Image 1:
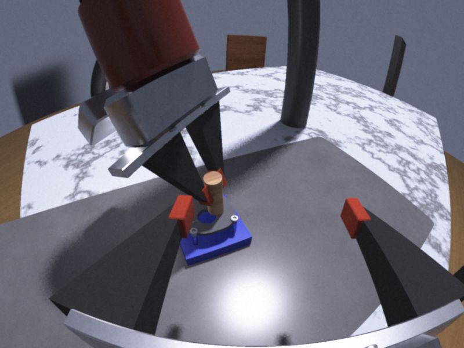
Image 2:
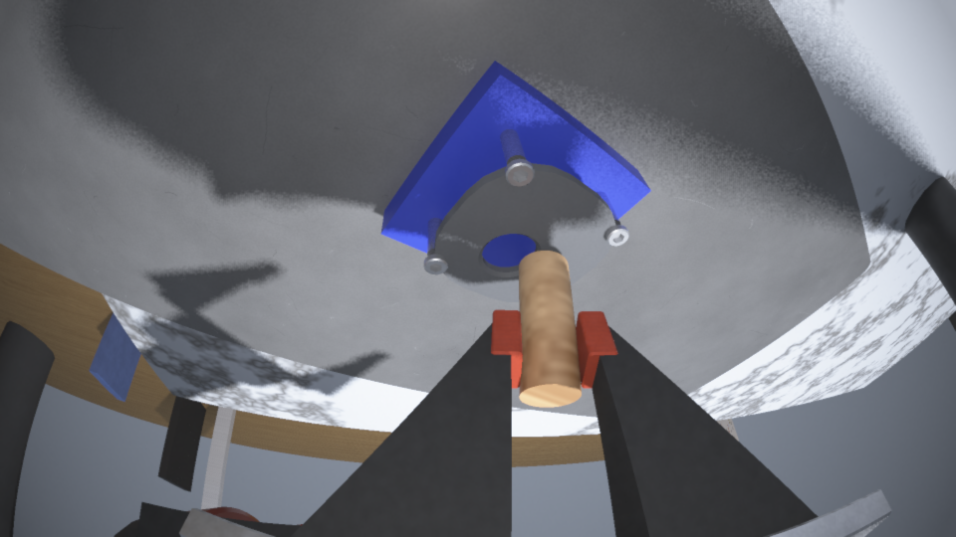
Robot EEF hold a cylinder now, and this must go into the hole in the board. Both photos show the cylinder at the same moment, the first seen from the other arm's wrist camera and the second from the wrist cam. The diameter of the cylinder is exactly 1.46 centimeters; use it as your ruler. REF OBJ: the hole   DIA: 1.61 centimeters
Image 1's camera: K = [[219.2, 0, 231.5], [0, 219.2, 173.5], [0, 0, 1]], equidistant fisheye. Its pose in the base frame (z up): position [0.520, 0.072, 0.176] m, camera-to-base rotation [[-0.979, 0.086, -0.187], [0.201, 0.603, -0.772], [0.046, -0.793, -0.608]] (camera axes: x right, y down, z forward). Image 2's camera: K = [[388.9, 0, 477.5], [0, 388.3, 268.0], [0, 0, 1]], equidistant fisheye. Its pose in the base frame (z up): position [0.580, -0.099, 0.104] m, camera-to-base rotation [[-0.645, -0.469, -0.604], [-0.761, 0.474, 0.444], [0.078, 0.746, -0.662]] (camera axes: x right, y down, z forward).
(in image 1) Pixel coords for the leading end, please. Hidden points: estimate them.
[215, 208]
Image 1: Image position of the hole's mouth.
[207, 215]
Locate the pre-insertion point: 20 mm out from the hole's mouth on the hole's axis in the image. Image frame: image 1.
[206, 199]
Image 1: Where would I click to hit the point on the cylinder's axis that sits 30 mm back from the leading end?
[213, 186]
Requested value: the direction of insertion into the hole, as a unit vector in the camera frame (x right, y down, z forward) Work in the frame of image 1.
[-0.05, 0.79, 0.61]
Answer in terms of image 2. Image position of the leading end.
[543, 267]
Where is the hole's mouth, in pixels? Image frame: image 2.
[510, 256]
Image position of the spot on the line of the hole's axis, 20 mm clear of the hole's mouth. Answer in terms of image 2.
[520, 313]
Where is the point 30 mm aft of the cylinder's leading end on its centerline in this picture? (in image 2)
[549, 359]
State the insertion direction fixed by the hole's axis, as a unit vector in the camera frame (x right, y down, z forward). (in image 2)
[-0.08, -0.75, 0.66]
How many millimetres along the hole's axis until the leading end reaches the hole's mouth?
2.3 mm
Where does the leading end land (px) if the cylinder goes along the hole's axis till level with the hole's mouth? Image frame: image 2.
[542, 261]
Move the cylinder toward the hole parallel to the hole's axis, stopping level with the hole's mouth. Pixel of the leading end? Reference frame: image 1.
[215, 210]
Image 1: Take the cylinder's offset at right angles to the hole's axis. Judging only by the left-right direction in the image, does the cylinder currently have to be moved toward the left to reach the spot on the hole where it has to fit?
Yes
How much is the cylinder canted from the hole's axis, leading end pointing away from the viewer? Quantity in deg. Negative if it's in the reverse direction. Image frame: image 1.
7
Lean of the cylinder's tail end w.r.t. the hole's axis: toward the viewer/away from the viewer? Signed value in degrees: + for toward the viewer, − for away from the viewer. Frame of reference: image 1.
7
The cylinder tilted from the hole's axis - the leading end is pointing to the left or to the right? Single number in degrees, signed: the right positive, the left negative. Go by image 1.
4
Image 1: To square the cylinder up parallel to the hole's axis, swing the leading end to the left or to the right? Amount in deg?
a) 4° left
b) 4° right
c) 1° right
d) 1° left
a
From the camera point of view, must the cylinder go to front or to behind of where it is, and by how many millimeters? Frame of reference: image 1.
To front, 6.4 mm
